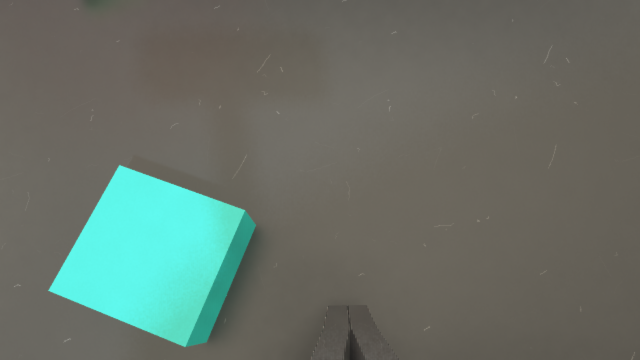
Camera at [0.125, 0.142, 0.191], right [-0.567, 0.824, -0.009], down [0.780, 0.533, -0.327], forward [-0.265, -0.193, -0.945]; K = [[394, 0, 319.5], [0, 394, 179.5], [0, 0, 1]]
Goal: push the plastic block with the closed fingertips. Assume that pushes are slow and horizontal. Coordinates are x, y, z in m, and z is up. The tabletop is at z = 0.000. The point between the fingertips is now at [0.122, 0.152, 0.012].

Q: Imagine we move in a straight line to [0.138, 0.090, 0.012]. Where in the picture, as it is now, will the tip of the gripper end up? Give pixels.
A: [210, 272]

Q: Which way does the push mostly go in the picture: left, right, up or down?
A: left

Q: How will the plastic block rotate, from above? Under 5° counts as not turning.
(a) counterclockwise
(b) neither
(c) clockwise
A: b
